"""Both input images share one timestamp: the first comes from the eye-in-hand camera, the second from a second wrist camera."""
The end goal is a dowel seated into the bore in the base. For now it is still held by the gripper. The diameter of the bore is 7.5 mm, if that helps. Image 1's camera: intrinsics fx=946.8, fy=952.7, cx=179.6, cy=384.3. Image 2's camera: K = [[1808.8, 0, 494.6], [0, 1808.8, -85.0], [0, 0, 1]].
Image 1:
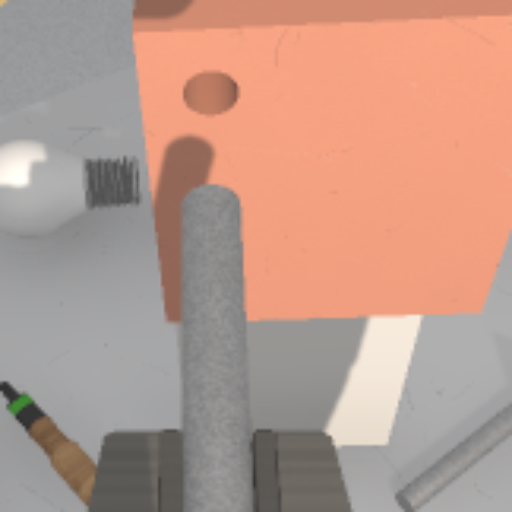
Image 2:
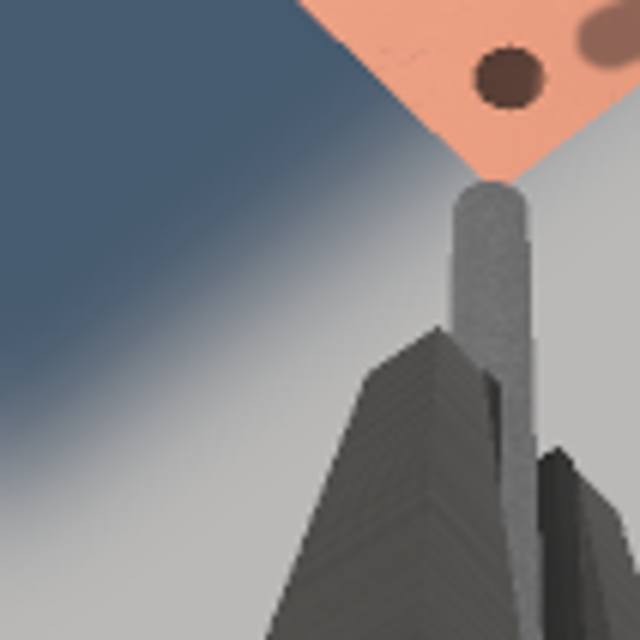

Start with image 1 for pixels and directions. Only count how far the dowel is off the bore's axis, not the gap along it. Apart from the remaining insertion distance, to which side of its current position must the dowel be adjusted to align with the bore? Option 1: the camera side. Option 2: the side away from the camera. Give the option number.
2
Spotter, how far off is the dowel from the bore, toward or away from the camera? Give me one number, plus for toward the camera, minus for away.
+3 mm
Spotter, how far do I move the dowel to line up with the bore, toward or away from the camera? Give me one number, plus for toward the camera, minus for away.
-3 mm
